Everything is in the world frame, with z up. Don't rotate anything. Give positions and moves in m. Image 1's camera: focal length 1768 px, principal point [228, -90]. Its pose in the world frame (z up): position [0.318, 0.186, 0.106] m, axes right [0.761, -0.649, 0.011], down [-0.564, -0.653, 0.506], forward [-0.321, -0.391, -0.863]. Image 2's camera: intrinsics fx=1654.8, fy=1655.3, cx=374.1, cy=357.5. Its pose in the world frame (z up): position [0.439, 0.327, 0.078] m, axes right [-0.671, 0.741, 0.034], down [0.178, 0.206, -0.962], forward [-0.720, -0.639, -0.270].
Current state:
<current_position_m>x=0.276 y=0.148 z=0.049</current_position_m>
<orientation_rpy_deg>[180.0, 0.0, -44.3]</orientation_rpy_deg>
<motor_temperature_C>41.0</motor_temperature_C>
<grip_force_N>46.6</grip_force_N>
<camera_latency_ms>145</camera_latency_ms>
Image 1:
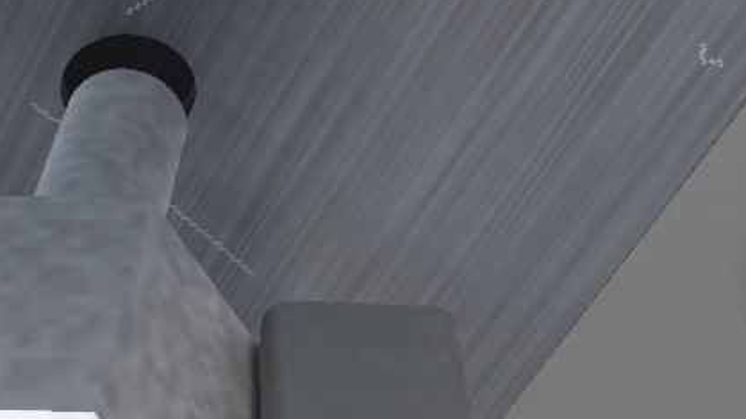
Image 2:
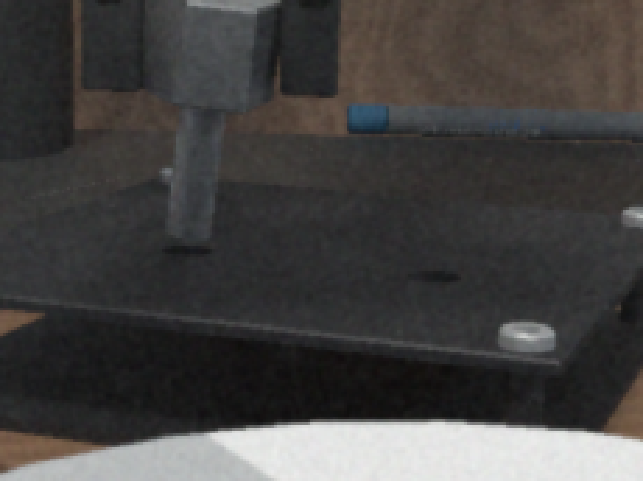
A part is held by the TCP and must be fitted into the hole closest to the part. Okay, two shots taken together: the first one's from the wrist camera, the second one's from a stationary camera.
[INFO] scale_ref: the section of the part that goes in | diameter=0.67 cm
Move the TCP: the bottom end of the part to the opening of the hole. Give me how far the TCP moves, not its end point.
x=0.000 y=0.000 z=-0.003
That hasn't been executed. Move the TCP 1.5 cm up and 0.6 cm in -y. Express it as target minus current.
x=0.000 y=-0.006 z=0.015
